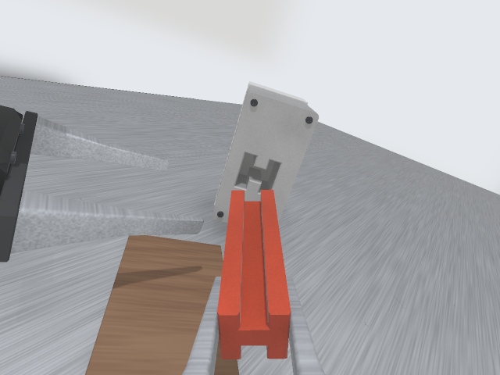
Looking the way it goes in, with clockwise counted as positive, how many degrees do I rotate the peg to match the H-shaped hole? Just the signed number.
+17.1

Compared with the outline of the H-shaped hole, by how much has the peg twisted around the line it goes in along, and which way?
Anticlockwise, 17.1°.

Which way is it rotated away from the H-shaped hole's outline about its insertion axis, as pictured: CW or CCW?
CCW

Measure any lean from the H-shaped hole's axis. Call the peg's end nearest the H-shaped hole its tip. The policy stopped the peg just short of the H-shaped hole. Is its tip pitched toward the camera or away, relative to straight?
Its tip is pitched toward the camera.

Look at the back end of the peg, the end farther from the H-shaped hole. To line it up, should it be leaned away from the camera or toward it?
Toward it

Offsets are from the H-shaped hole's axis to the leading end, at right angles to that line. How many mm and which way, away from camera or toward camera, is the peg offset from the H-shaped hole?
10 mm away from the camera.

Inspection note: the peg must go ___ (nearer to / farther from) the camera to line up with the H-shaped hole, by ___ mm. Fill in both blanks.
Nearer to, 10 mm

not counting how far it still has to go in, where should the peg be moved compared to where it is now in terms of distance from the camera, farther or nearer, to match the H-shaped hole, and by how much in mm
nearer, 10 mm

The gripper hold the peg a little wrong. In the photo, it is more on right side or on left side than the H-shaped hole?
Left side

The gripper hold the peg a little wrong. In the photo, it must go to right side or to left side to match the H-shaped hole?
Right side
